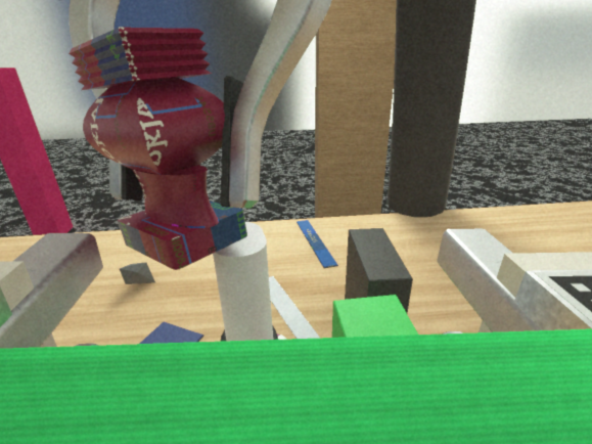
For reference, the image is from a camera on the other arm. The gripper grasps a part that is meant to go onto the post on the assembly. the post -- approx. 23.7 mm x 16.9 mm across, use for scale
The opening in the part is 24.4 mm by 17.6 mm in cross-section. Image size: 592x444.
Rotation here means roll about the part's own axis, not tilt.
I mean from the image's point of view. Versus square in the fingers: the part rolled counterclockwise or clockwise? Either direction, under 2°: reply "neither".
Clockwise
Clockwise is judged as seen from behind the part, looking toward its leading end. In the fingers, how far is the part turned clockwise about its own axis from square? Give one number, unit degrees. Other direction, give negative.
15.5
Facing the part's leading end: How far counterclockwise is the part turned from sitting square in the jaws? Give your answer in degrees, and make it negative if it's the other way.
15.5
